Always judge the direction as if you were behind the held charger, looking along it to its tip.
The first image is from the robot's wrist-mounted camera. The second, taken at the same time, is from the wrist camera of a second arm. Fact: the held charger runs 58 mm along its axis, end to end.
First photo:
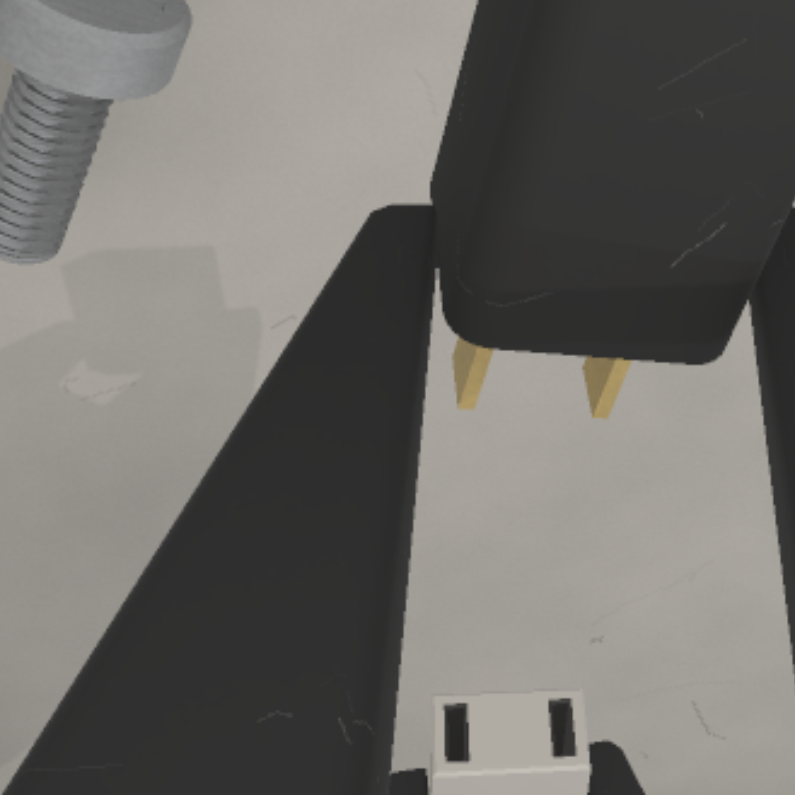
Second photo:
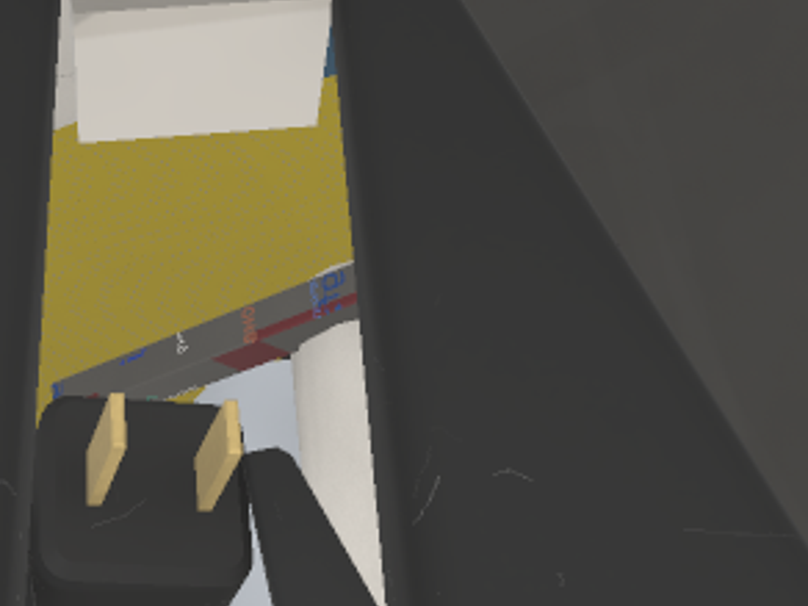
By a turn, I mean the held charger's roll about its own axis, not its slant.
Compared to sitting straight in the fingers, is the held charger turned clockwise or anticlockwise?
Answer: Anticlockwise

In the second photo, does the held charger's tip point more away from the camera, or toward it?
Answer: Toward

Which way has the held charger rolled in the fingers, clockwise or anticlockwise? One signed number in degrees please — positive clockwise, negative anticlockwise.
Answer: -8
